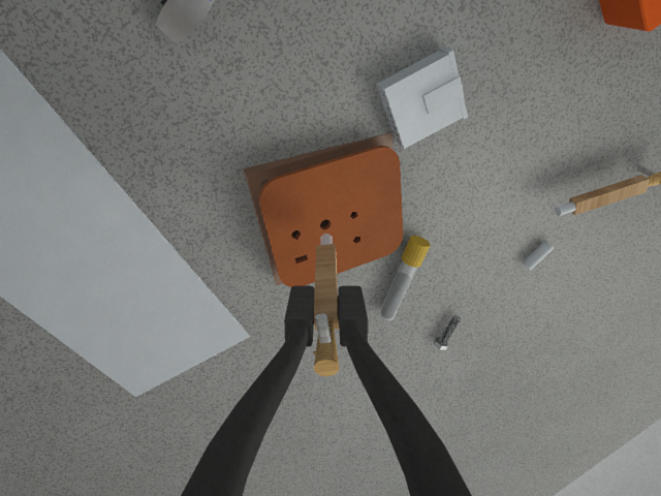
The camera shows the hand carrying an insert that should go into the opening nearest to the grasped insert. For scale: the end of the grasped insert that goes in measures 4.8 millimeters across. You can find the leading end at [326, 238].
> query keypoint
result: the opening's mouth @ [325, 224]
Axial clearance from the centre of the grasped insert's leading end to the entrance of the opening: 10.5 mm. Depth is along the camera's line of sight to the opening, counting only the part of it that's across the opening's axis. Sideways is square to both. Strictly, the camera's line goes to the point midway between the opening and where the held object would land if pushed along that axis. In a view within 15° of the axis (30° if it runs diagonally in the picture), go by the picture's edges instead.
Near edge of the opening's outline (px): [322, 220]
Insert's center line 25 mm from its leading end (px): [326, 276]
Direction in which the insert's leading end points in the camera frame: [0.00, -0.59, 0.81]
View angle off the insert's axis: 34 deg
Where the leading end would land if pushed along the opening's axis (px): [317, 226]
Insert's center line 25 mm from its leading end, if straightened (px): [350, 271]
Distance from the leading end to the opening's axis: 3.7 mm
